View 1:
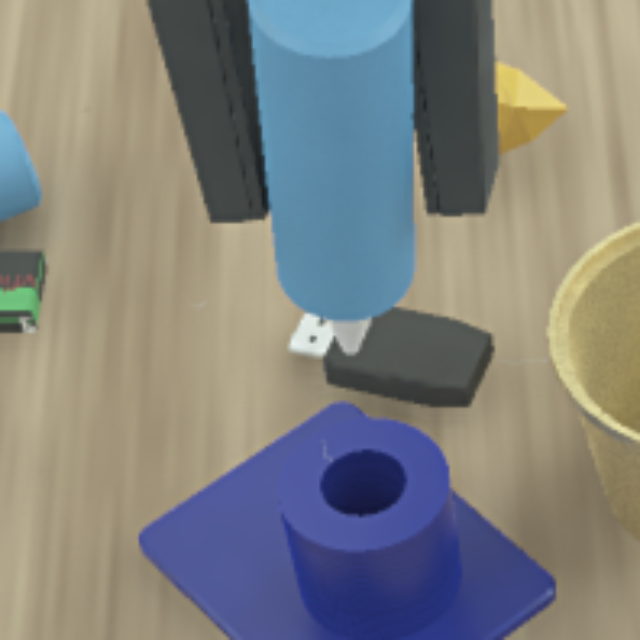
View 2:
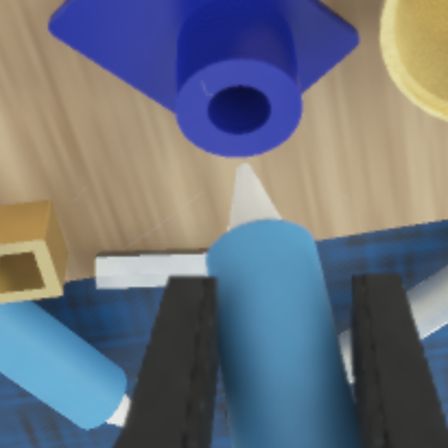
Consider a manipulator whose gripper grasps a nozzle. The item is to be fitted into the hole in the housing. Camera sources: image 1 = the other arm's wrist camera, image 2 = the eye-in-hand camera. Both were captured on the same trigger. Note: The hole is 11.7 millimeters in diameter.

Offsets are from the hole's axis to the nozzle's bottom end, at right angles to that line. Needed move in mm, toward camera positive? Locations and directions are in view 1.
5 mm
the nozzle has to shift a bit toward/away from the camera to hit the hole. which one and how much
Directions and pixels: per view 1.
toward, 5 mm
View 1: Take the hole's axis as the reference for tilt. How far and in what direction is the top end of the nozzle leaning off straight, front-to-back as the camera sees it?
9° toward the camera
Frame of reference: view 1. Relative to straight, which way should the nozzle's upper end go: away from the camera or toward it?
Its upper end should go away from the camera.
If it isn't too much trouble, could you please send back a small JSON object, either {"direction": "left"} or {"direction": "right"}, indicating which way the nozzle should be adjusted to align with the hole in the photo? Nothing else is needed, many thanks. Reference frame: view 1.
{"direction": "left"}
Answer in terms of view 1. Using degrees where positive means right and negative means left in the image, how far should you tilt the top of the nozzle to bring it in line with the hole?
-4°
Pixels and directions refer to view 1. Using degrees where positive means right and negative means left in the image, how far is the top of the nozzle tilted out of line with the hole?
4°
